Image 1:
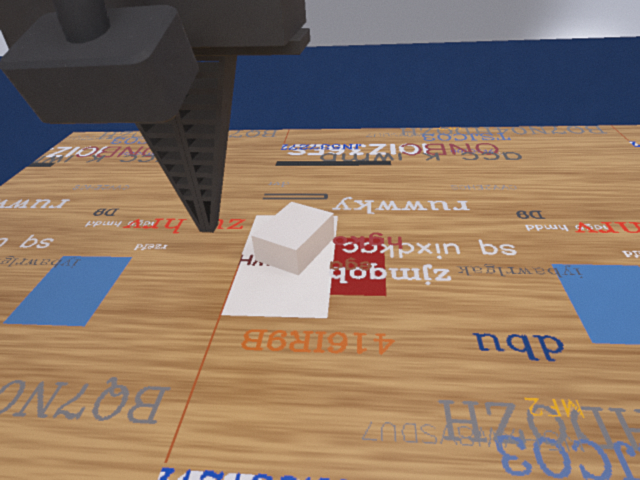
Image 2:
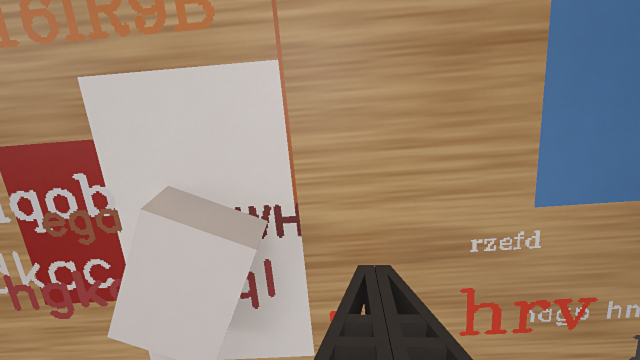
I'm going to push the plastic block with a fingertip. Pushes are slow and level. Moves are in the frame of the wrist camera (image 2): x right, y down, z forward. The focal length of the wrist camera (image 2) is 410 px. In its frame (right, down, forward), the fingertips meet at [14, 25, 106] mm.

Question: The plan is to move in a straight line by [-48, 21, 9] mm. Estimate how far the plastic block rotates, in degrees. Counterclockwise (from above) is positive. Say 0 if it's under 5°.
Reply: -27
